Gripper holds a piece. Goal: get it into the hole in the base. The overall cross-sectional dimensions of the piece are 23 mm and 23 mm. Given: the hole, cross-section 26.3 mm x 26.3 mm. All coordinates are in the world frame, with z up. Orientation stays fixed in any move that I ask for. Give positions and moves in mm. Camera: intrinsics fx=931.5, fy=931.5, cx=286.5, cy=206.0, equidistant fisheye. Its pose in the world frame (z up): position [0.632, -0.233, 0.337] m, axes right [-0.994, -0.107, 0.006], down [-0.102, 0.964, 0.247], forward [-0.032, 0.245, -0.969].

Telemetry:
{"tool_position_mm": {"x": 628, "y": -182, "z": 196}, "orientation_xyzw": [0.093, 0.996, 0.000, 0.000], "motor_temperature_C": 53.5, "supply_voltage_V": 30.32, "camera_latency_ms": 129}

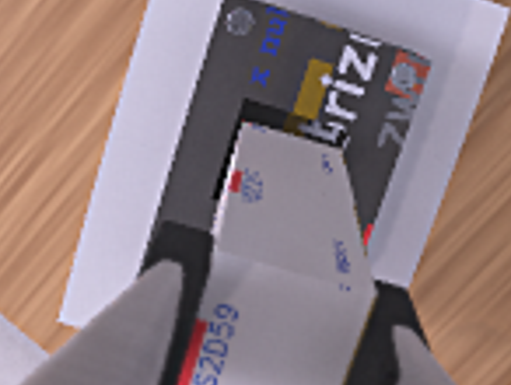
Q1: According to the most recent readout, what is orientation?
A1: [0.093, 0.996, 0.000, 0.000]
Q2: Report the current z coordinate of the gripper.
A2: 196 mm
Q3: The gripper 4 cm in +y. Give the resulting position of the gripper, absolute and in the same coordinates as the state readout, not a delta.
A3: {"x": 628, "y": -142, "z": 196}
